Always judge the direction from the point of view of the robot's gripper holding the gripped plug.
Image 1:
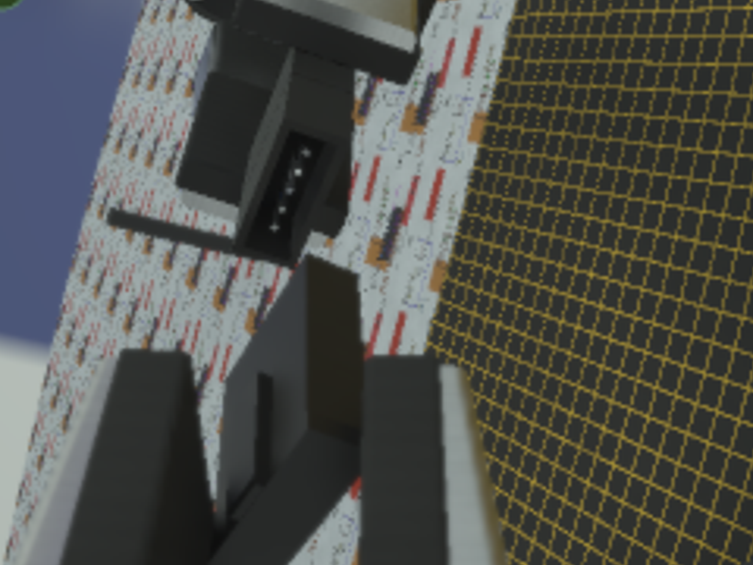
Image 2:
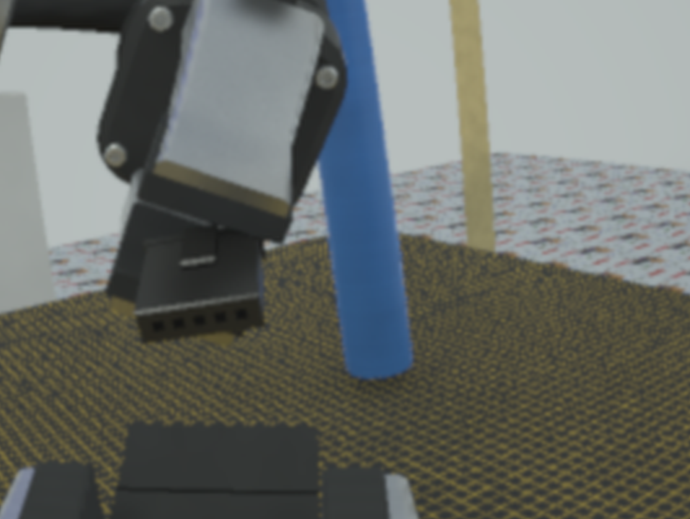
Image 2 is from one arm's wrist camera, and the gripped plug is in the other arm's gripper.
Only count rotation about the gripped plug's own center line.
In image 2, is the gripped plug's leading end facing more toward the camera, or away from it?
toward
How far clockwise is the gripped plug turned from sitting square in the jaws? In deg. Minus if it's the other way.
29
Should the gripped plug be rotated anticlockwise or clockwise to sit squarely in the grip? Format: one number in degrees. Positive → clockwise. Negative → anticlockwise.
-29
